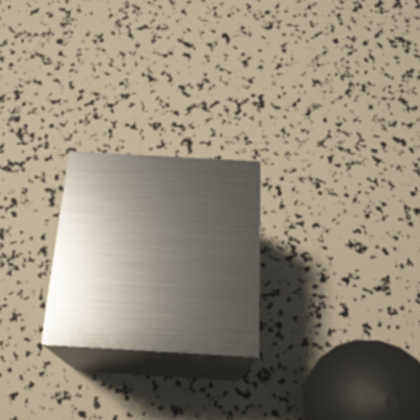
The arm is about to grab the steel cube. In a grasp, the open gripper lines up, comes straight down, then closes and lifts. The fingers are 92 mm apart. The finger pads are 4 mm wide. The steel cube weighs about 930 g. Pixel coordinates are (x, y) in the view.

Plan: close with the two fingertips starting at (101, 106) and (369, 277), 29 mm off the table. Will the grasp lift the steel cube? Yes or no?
No
